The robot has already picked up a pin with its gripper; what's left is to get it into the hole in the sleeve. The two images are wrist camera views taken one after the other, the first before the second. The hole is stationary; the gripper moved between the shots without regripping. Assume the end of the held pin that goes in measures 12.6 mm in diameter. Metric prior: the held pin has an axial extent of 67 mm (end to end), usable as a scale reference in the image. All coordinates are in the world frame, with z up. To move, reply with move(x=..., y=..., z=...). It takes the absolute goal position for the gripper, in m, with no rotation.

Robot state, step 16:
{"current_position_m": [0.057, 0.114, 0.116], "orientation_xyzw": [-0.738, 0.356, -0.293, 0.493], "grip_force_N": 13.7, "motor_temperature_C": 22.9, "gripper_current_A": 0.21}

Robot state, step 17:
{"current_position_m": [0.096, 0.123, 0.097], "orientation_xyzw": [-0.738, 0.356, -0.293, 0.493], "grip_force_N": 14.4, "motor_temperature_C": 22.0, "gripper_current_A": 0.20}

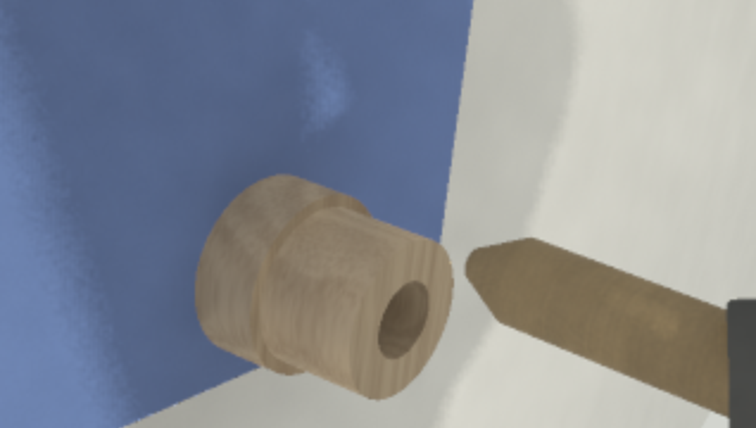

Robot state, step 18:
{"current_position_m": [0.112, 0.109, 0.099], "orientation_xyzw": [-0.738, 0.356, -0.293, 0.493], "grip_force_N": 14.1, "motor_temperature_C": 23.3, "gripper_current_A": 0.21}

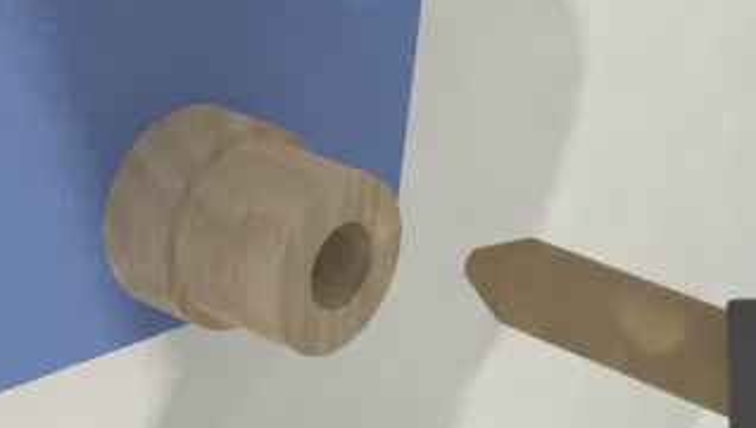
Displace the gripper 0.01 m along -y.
move(x=0.112, y=0.099, z=0.099)
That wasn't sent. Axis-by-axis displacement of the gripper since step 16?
[0.055, -0.005, -0.017]
